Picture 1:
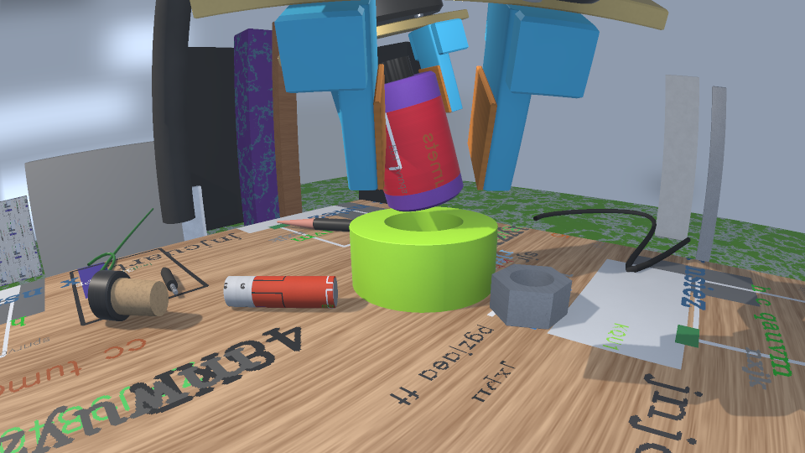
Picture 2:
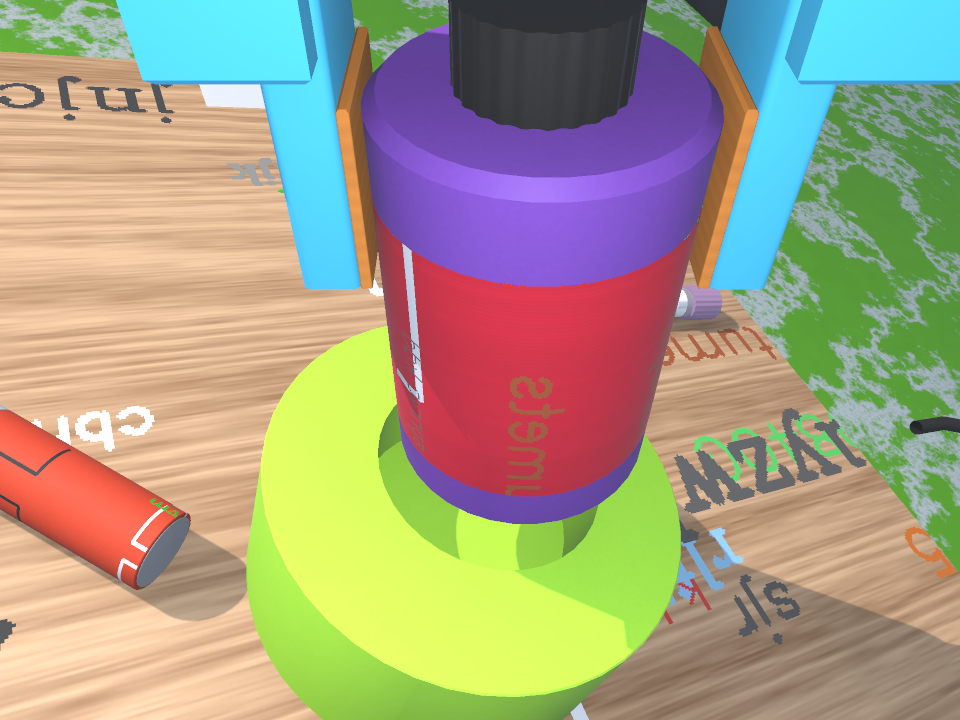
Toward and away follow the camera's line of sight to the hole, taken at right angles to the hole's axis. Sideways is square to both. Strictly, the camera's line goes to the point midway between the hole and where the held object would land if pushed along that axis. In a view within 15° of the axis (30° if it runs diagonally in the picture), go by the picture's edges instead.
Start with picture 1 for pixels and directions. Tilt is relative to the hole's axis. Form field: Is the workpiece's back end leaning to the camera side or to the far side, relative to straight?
The back end leans 9° to the camera side.
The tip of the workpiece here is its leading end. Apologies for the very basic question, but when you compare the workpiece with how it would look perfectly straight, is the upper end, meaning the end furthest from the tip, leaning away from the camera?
No
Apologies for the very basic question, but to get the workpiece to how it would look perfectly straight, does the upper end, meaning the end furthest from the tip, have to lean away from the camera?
Yes
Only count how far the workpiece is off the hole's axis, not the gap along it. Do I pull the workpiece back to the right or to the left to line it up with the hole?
left
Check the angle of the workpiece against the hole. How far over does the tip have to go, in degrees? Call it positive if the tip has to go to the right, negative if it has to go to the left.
-14°
